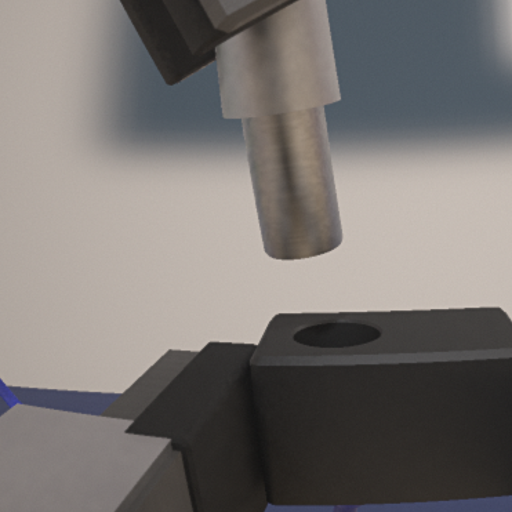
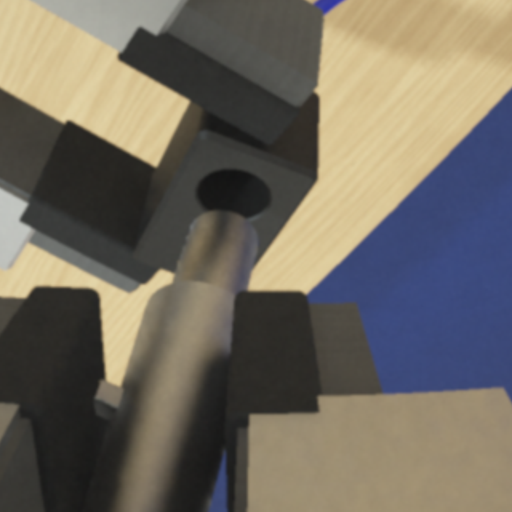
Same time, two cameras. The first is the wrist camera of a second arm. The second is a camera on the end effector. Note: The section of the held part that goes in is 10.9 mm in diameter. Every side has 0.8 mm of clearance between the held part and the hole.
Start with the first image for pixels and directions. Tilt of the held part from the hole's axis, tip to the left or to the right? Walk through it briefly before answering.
Tip at [304, 246]
20 mm back along its center line: [280, 99]
If it were straight, that would be at [300, 96]
The difference has a component of 18.8 px to the left
At about 7.59 px/mm, that's 18.8 / 7.59 = 2.5 mm
Its tail end leans asin(2.5 / 20) = 7° that way, so its tip points to the right
=> right

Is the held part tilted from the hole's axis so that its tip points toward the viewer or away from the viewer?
away

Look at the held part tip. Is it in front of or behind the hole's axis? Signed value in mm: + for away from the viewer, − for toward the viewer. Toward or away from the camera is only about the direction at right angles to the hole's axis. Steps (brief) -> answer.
The first image: tip at [304, 246], hole at [336, 332]
The second image: tip at [224, 236], hole at [233, 196]
Let g be the gap along the axis, d the offset away from the first image's camera, and s the offset to the right in the first image
s ≈ -3.9 mm
In the first image it looks 11.7 mm out along the axis: 0.95 g + 0.31 d + 0.01 s = 11.7
In the second image it looks -0.6 mm across the axis (right is positive): 0.98 d - 0.22 s = -0.6
Solving: g = 12.8 mm, d = -1.5 mm
=> -1.5
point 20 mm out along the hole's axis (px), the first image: [330, 191]
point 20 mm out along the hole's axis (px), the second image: [221, 289]
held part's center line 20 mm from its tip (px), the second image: [198, 328]
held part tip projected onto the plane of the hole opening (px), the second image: [232, 179]
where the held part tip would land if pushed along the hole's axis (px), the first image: [309, 337]

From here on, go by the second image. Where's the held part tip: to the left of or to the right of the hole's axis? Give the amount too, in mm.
0.6 mm left

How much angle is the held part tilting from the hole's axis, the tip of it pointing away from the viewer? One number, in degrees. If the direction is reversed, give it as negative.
8

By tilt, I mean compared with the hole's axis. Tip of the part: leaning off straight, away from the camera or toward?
Away
